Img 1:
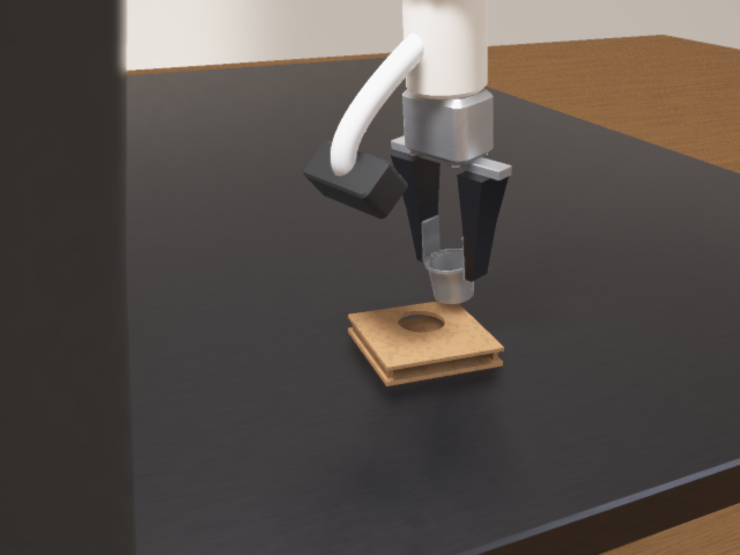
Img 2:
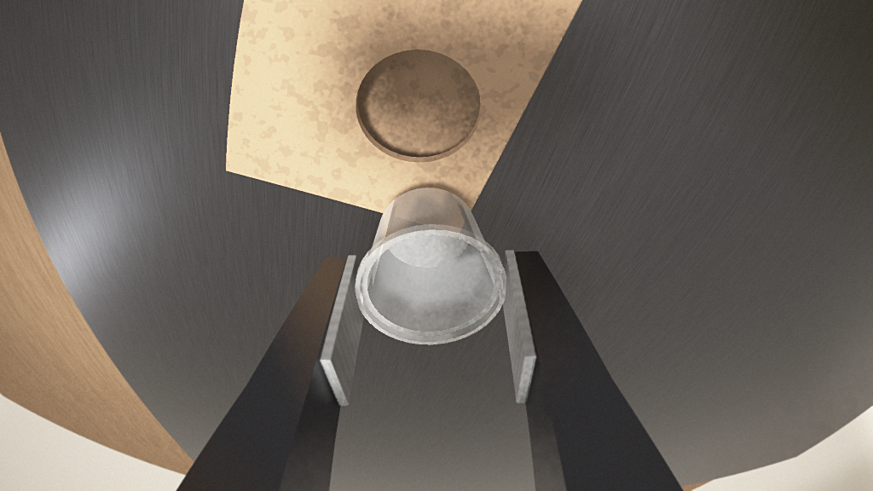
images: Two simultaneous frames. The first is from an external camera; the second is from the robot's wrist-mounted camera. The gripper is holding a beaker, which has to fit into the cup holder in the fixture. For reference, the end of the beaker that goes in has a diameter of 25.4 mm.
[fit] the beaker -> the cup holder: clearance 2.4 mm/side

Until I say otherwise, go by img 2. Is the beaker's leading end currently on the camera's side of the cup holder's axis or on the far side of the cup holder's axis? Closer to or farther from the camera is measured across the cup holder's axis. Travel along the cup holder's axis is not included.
Far side
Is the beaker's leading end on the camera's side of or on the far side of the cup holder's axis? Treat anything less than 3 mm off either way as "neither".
Far side
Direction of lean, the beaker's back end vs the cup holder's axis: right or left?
Right
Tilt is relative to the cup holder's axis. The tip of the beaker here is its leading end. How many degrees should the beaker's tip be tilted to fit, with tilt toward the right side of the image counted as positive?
3°
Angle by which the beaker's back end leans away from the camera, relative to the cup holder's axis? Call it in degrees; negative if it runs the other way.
-8
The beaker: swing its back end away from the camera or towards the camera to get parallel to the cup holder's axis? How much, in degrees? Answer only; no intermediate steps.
Away, 8°
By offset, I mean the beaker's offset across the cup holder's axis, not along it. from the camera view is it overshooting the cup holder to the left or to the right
to the right
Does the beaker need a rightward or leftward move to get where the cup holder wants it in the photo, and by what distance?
Leftward, 4.2 mm
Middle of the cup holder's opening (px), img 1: (421, 321)
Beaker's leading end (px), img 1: (454, 294)
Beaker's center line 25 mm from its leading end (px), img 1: (450, 259)
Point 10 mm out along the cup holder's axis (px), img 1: (421, 306)
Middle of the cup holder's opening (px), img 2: (418, 109)
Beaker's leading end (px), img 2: (427, 230)
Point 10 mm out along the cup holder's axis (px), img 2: (416, 127)
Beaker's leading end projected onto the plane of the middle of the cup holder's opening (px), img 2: (428, 209)
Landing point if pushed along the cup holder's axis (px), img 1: (453, 307)
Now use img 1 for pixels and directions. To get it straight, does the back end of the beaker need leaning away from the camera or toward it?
Away from the camera
